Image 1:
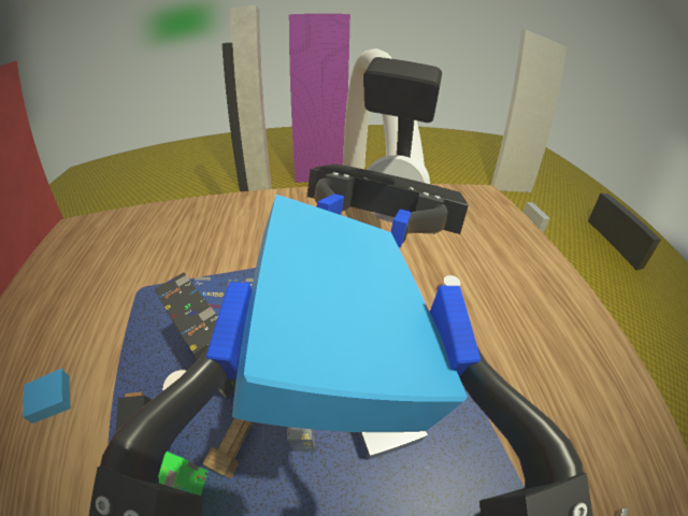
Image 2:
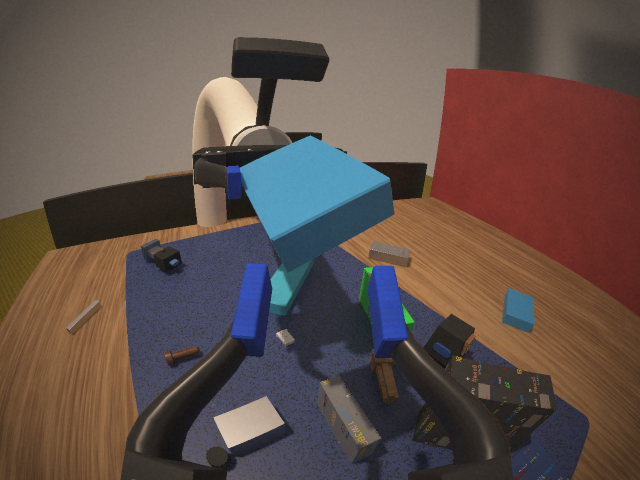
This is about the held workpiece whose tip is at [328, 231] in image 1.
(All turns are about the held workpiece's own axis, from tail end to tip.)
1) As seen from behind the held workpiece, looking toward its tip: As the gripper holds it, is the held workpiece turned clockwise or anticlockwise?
clockwise

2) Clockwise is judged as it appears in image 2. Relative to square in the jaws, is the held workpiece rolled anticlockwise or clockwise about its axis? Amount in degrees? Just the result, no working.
anticlockwise, 22.8°

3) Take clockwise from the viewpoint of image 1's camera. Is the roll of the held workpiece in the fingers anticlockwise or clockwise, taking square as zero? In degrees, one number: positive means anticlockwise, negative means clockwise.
-22.8
